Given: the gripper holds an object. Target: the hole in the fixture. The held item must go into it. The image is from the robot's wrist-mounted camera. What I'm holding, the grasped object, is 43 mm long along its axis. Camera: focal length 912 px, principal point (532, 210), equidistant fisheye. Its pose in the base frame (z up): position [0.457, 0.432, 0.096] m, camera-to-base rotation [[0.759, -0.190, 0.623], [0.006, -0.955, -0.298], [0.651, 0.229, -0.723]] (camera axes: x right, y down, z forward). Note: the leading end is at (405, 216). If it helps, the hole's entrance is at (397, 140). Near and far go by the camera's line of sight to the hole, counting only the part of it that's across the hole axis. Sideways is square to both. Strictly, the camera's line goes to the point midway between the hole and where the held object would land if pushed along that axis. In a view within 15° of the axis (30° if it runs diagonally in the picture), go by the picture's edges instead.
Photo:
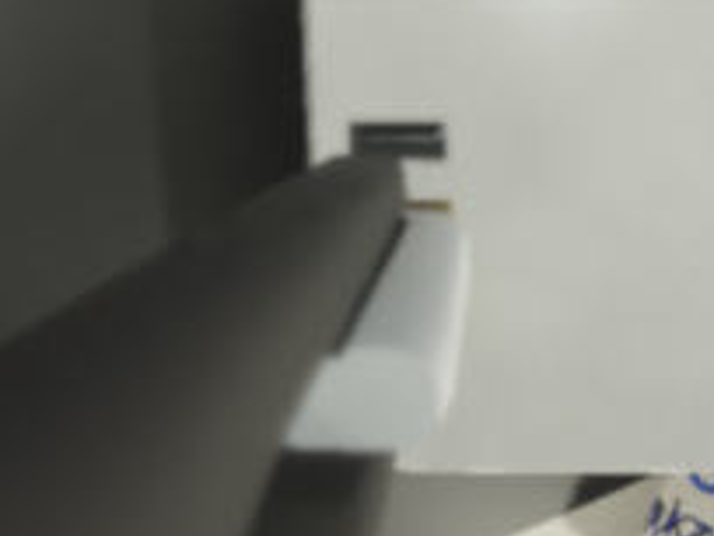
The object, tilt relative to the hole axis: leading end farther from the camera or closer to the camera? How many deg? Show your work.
If it were straight, the object would be seen about 20° from end-on
It's seen about 21° from end-on
Its rear end leans 21 - 20 = 1° farther from the camera, so its leading end points closer to the camera
=> Closer, 1°

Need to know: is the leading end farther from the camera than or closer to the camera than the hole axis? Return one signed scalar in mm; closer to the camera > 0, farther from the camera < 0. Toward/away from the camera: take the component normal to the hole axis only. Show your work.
Leading end at (405, 216), hole at (397, 140)
Gap along the axis ≈ 7.1 mm
Pushed straight in, it lands at (413, 199)
Its miss has a component of 44.3 px farther from the camera
Scale that way ≈ 7.44 px/mm
Offset = 44.3 / 7.44 = 6.0 mm
=> -6.0

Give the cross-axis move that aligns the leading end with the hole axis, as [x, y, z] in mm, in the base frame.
[-1.4, 7.9, -1.2]

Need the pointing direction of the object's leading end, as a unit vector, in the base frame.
[0.64, 0.04, -0.77]

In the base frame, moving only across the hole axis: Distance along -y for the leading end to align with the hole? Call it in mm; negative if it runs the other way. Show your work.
Move right ≈ -5.5 mm, along [0.66, -0.49, 0.57]
Move farther from the camera ≈ -5.9 mm, along [-0.37, -0.87, -0.33]
y: -5.5 × -0.49 + -5.9 × -0.87 = 7.8 mm
=> -7.8

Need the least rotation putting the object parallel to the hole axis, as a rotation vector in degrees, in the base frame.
[-2, -1, -1]

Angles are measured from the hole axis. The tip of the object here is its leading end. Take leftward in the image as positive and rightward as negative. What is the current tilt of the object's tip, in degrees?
2°

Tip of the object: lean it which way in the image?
Right
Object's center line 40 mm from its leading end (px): (350, 381)
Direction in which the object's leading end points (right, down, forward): [-0.01, -0.33, 0.94]
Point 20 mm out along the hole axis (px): (369, 182)
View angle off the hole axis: 16°
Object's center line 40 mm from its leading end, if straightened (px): (338, 365)
